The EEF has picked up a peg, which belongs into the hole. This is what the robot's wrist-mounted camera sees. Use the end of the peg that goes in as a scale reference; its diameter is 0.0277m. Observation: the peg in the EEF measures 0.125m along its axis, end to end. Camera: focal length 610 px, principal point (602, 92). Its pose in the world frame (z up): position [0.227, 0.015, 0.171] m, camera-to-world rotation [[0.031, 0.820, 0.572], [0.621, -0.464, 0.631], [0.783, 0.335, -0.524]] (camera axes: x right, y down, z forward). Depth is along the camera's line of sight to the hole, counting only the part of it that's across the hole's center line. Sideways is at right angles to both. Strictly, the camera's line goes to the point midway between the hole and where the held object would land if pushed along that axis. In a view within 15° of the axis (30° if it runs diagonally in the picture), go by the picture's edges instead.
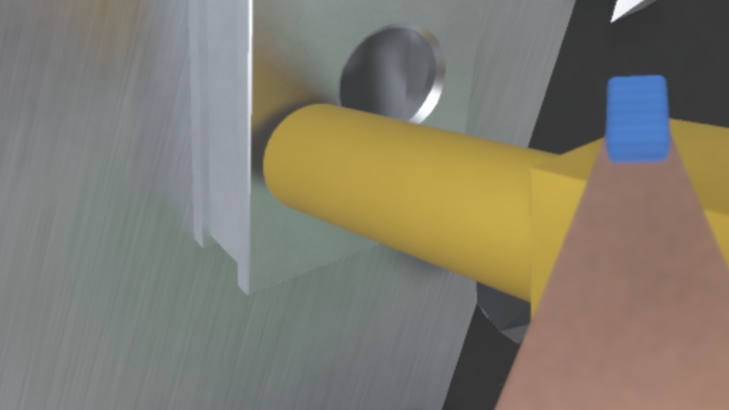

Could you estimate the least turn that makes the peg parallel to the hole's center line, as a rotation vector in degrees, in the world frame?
[7, 10, 0]
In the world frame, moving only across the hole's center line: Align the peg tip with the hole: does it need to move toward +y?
yes
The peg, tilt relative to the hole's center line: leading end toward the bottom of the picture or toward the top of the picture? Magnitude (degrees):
12 deg down
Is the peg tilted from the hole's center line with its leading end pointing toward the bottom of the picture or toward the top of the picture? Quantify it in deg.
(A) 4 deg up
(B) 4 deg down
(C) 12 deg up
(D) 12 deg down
D
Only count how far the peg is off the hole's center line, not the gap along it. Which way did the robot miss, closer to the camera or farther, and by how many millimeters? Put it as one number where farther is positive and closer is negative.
-10 mm
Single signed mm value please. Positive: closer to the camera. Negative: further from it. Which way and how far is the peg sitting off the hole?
10
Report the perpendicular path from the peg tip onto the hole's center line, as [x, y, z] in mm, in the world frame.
[-5.5, 28.6, 0.0]
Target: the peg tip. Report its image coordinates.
(317, 156)
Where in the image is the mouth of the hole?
(395, 82)
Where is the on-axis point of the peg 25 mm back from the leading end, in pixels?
(380, 176)
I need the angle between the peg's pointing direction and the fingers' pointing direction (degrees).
63
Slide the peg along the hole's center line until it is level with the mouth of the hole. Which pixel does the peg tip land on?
(308, 150)
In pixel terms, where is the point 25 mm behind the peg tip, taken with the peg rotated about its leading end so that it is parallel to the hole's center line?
(374, 198)
